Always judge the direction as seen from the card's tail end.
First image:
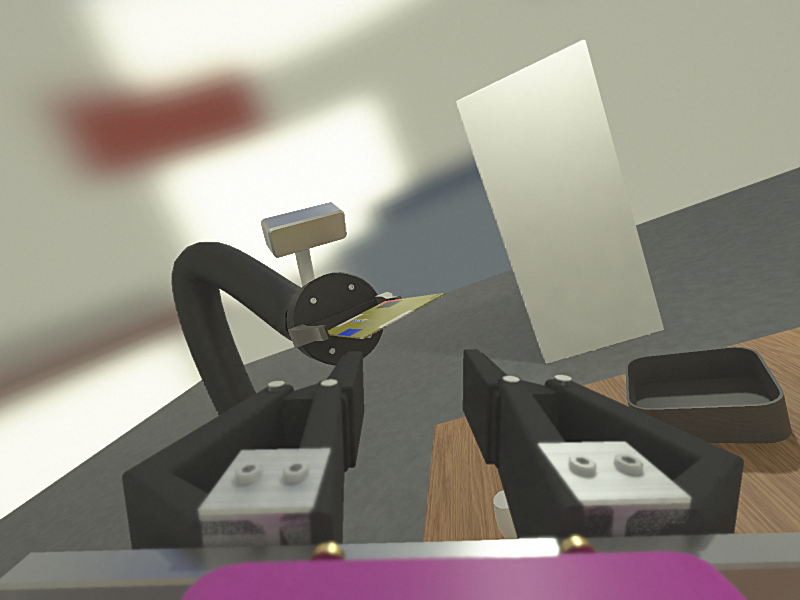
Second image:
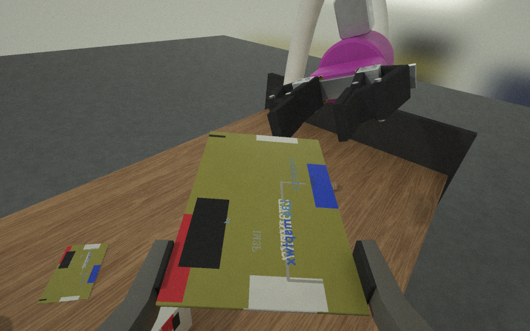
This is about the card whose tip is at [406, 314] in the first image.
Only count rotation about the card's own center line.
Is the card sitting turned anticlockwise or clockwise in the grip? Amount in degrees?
Clockwise, 5.4°
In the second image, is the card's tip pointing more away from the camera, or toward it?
Away
